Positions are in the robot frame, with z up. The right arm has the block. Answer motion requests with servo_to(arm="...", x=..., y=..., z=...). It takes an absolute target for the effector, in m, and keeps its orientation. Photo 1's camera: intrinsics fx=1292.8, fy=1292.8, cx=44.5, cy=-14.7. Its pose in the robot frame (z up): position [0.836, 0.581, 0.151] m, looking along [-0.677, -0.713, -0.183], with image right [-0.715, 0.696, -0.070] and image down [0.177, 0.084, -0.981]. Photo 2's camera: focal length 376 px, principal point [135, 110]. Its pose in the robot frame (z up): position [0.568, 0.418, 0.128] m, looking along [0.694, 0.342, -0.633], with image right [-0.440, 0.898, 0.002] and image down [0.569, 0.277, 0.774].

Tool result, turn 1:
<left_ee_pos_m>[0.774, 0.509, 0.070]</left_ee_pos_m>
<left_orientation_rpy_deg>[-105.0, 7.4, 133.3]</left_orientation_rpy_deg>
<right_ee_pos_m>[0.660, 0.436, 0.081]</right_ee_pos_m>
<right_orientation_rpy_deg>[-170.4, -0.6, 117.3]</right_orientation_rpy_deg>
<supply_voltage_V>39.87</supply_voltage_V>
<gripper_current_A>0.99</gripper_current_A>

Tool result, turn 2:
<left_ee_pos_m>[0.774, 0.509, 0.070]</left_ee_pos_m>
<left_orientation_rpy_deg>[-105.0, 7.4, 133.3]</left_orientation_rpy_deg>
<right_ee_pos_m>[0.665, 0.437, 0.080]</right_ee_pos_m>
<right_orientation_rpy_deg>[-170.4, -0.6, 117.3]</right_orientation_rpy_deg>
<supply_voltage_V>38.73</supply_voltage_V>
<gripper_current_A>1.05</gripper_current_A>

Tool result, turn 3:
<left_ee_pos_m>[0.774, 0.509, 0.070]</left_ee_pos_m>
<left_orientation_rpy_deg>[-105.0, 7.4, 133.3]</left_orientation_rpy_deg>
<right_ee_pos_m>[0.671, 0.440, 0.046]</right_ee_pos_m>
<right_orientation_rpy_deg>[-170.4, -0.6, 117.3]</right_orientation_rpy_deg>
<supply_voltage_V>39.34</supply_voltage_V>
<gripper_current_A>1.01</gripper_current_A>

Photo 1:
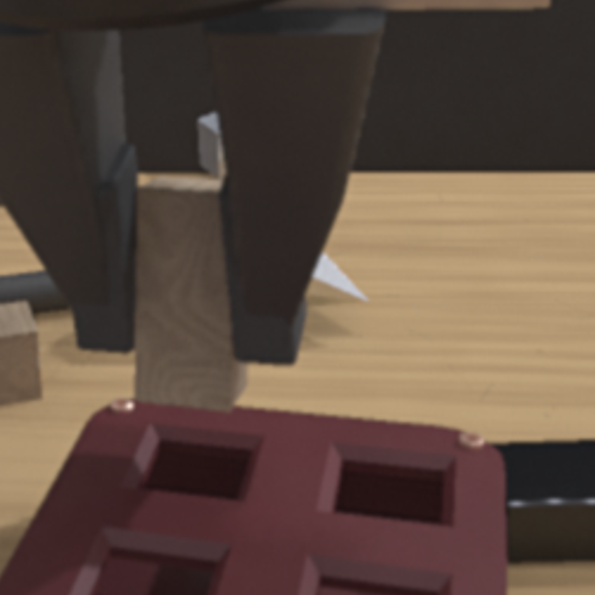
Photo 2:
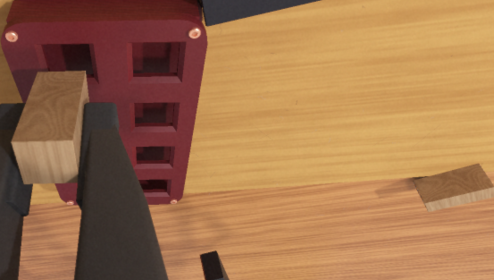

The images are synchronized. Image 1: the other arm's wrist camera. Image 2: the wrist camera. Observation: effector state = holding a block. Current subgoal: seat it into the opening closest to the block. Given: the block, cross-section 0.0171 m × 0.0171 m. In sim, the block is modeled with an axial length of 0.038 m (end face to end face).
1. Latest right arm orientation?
[-170.4, -0.6, 117.3]
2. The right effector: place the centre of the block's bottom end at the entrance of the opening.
servo_to(arm="right", x=0.671, y=0.440, z=0.033)
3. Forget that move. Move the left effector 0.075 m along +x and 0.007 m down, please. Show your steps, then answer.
Now at [0.774, 0.509, 0.070]
Move by [0.075, 0.000, -0.007]
x: 0.774 + 0.075 = 0.849
y: 0.509 + 0.000 = 0.509
z: 0.070 - 0.007 = 0.063
=> servo_to(arm="left", x=0.849, y=0.509, z=0.063)
